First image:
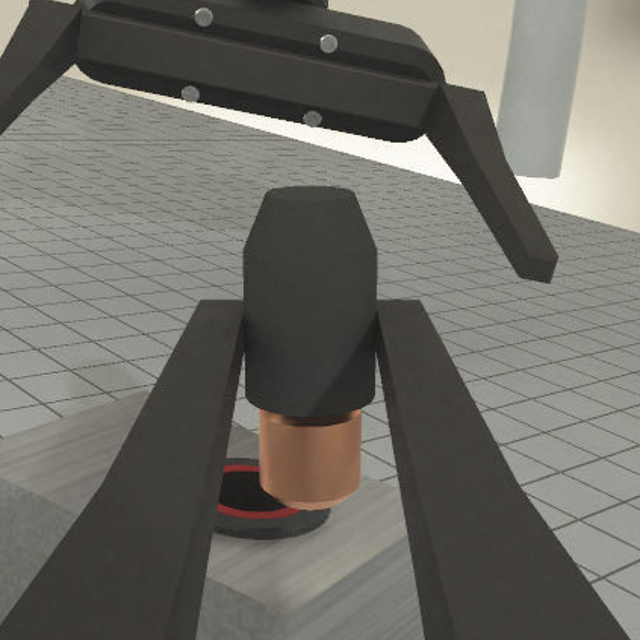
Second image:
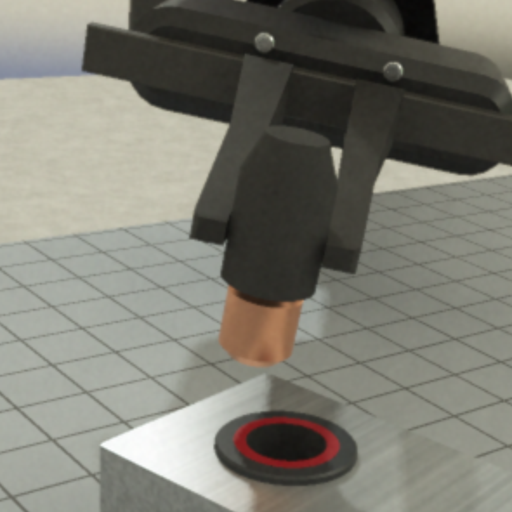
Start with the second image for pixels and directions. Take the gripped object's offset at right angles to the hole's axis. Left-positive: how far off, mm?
7 mm
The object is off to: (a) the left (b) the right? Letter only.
a
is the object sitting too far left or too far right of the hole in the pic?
too far left
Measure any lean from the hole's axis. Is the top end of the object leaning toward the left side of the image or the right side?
Right side
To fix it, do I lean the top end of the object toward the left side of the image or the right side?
Left side
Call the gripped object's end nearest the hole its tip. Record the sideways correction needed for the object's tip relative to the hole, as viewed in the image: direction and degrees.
Right, 6.8°
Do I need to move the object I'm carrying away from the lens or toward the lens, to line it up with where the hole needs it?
I need to move it toward the lens.
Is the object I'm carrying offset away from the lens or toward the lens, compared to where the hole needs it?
It's offset away from the lens.
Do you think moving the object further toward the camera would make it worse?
No
